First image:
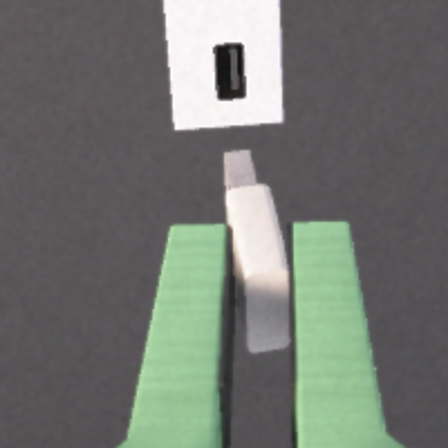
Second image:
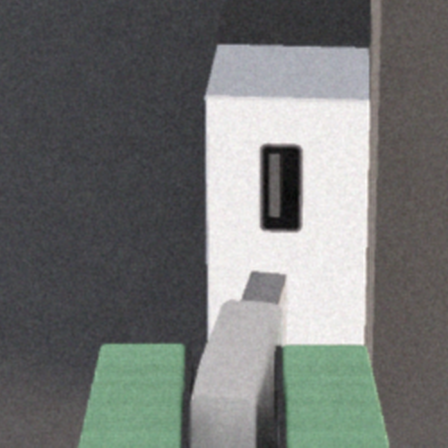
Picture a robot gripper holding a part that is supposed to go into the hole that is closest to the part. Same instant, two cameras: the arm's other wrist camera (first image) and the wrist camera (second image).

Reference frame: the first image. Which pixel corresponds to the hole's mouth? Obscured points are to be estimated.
(230, 71)
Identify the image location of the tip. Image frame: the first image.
(238, 177)
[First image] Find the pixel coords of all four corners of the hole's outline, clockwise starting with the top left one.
(215, 45), (241, 44), (244, 97), (218, 99)
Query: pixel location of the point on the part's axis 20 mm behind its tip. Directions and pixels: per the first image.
(256, 261)
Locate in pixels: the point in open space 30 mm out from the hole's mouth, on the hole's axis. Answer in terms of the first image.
(238, 166)
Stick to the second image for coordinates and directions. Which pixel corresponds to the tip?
(268, 317)
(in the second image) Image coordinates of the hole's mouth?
(281, 188)
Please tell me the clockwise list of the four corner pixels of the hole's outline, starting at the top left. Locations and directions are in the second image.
(262, 146), (300, 147), (299, 230), (262, 228)
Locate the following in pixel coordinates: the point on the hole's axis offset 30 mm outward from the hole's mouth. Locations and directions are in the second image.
(268, 304)
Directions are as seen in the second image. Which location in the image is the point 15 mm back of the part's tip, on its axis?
(247, 386)
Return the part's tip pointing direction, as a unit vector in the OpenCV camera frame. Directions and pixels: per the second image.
[0.17, -0.25, 0.95]
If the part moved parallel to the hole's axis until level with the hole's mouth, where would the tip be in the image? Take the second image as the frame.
(282, 188)
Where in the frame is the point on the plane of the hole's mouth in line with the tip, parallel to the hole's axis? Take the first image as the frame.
(229, 71)
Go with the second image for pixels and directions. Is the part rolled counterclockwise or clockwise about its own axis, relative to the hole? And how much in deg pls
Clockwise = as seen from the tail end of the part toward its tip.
0°
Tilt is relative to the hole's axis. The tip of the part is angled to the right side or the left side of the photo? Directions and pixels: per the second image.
It is angled to the right side.
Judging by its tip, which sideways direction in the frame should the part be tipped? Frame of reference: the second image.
Left
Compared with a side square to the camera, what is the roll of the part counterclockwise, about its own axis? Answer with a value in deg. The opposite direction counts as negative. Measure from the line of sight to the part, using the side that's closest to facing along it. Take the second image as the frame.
14
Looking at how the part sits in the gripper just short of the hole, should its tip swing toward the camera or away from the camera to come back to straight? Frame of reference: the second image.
Its tip should swing 2° toward the camera.
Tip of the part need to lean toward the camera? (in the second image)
Yes
